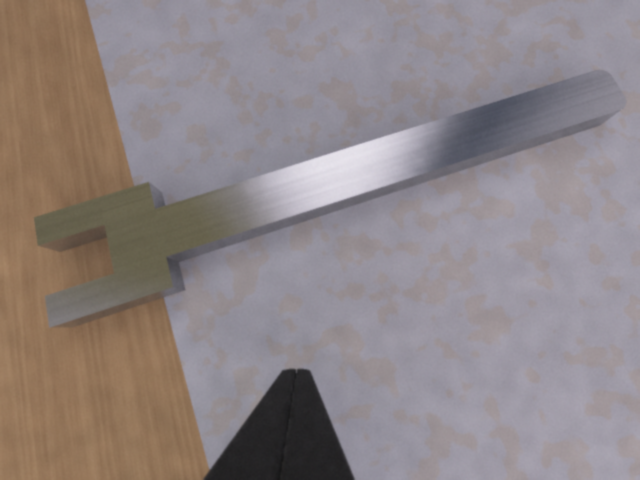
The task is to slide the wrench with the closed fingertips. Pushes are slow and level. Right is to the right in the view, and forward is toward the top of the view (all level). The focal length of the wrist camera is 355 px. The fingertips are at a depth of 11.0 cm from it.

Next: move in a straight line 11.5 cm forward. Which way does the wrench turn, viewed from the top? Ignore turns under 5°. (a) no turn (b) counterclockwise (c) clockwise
c

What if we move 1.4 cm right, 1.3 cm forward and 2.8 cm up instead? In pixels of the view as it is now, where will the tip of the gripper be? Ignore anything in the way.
[346, 333]
